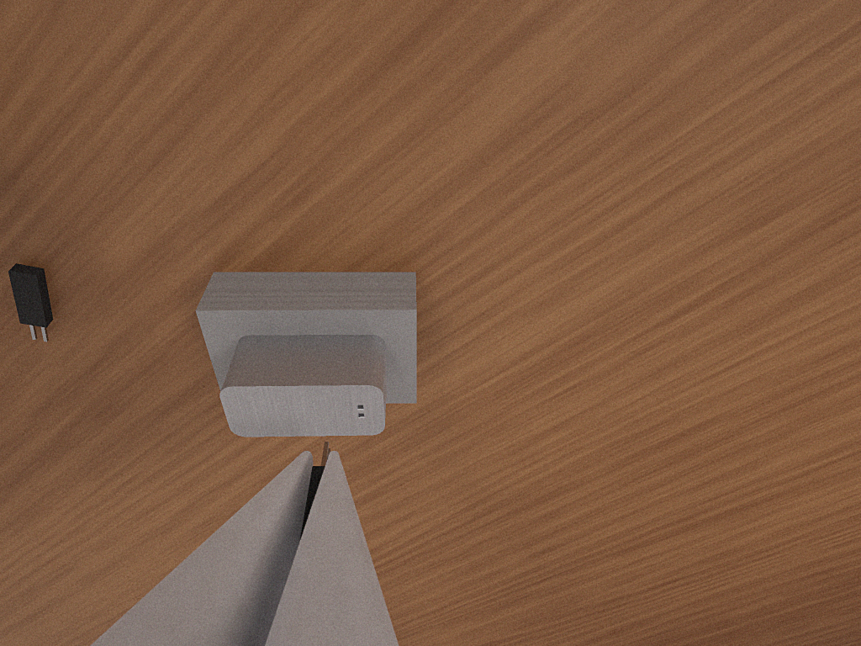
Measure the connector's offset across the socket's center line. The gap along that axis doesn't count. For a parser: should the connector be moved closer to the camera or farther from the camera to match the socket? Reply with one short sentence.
It should be moved farther from the camera.
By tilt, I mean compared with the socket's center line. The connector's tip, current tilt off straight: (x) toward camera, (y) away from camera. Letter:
x
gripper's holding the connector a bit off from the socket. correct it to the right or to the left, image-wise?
to the right
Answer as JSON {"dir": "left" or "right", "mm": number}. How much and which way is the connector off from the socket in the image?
{"dir": "left", "mm": 8.0}
